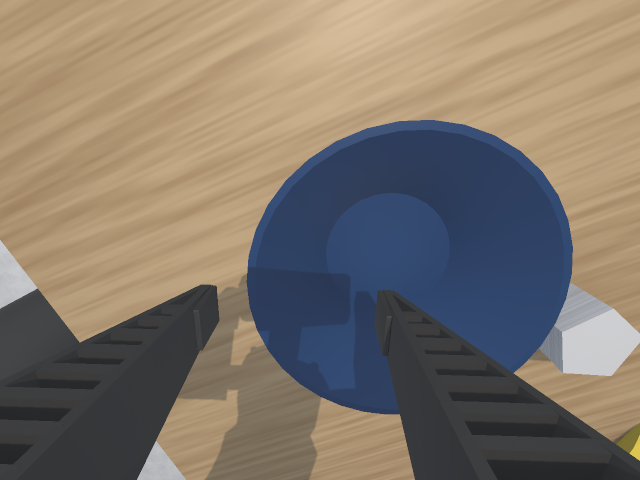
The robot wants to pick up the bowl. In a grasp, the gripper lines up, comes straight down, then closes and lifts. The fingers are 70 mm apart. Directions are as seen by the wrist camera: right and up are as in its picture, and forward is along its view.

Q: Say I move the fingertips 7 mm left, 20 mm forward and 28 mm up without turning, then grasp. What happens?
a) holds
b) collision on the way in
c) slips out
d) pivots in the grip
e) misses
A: d

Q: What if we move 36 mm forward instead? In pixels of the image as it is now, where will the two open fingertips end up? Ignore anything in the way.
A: (239, 290) and (364, 294)

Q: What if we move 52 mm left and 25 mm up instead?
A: (101, 247) and (258, 252)

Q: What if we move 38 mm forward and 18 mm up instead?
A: (240, 257) and (363, 260)
